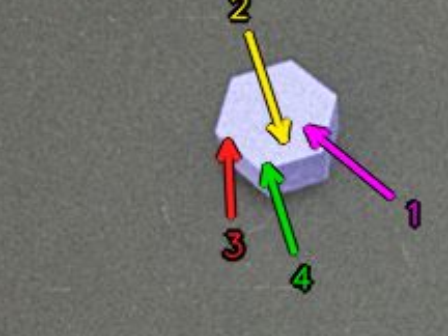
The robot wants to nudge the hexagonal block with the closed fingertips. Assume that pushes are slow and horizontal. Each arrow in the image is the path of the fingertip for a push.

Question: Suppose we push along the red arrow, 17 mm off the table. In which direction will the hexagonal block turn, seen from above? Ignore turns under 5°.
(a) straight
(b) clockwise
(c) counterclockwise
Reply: b
